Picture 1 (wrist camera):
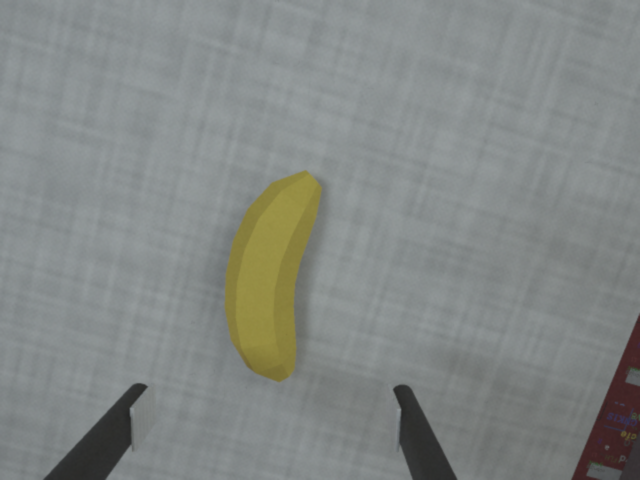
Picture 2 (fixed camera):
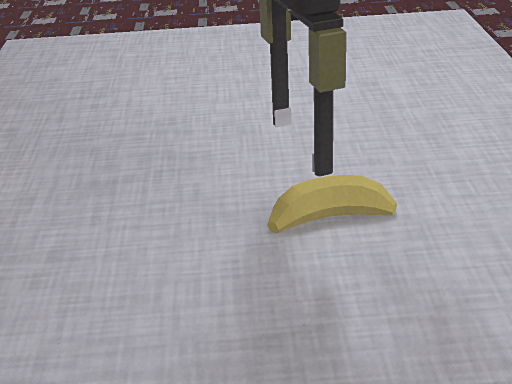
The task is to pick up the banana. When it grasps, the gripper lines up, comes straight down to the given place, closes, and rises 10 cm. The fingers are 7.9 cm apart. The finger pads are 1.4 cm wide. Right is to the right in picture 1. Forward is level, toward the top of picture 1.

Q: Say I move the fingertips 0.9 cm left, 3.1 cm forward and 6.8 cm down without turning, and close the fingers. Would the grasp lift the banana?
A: Yes
